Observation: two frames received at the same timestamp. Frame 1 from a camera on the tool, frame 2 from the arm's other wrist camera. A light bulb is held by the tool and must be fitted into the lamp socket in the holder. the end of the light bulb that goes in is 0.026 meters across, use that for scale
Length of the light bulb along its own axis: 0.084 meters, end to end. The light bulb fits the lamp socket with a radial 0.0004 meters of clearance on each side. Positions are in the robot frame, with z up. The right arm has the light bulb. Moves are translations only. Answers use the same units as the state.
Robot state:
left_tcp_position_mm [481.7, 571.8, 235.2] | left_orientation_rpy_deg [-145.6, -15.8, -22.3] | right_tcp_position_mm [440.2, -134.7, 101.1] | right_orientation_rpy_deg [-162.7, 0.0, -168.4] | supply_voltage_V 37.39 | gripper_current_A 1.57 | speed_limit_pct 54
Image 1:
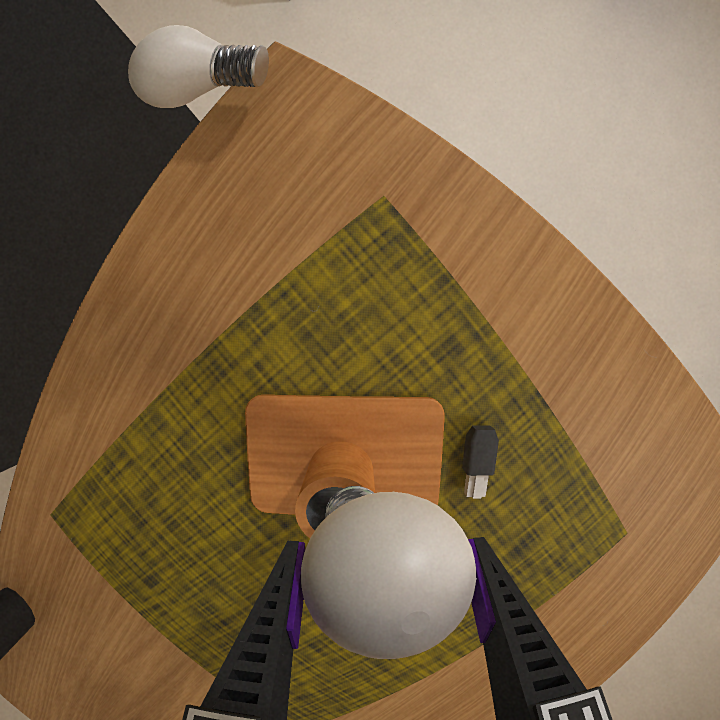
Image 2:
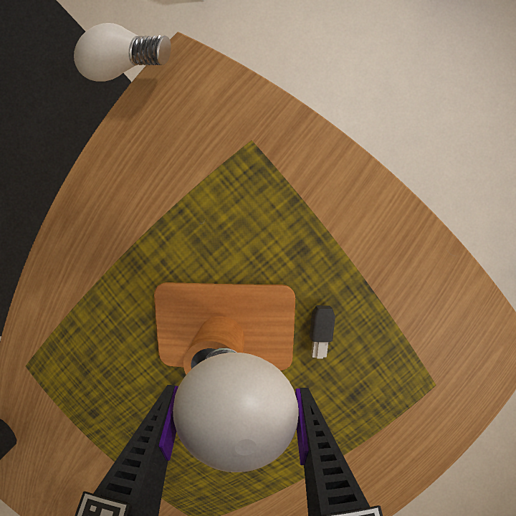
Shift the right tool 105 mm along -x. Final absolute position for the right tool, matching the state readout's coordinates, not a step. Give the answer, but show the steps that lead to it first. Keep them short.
Now at [440.2, -134.7, 101.1]
Move by [-105.0, 0.0, 0.0]
x: 440.2 - 105.0 = 335.2
y: -134.7 + 0.0 = -134.7
z: 101.1 + 0.0 = 101.1
Answer: [335.2, -134.7, 101.1]
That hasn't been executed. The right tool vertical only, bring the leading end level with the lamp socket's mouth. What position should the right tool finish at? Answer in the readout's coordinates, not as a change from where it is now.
[440.2, -134.7, 98.3]
